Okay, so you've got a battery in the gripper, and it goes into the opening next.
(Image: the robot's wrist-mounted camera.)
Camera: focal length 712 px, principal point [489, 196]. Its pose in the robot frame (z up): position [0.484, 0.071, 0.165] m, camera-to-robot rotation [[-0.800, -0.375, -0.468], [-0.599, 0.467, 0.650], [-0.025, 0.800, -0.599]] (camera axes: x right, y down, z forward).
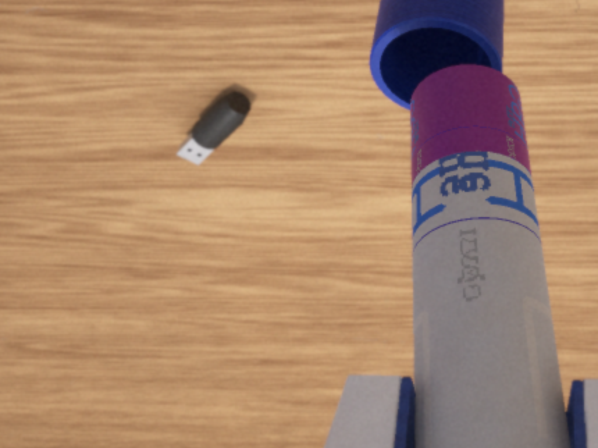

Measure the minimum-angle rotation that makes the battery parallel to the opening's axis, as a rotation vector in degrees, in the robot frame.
[-4, 5, 0]
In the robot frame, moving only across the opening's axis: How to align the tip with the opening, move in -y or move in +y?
+y
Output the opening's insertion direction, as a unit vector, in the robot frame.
[0.00, 0.00, -1.00]
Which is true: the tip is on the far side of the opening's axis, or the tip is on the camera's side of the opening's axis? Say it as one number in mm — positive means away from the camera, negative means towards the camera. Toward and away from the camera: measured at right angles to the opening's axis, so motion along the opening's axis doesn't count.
0
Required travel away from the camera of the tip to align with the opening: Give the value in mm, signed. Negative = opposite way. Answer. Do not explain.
0
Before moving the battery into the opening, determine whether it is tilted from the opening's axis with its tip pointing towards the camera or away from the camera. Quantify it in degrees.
1 degree away
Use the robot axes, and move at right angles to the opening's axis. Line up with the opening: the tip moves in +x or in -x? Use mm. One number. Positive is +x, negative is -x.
5
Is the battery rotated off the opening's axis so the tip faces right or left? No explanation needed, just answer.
left
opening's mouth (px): [436, 71]
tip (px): [465, 104]
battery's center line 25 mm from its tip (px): [474, 210]
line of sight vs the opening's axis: 44 degrees
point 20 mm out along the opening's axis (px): [428, 149]
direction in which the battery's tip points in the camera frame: [-0.08, -0.80, 0.60]
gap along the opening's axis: 8 mm
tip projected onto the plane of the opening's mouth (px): [467, 74]
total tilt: 6 degrees
